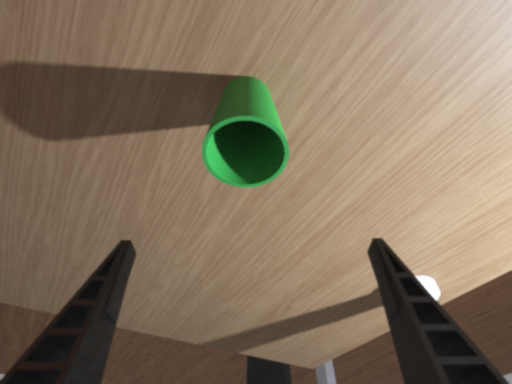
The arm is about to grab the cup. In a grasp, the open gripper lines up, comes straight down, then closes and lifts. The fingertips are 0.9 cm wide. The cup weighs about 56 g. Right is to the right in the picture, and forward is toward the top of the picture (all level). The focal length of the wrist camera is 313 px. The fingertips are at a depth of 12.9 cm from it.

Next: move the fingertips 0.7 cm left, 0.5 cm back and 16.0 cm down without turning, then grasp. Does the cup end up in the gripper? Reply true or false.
false
